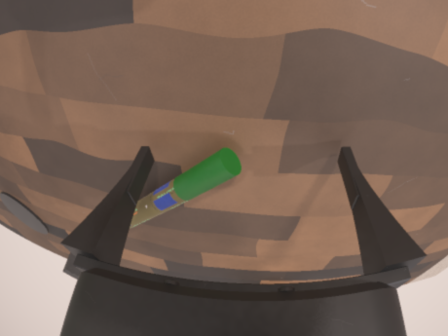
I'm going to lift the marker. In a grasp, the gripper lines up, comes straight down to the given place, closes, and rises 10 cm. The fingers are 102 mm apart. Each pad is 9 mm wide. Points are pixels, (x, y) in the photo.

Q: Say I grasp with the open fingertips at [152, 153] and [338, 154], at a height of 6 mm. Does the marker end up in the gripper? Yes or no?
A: No
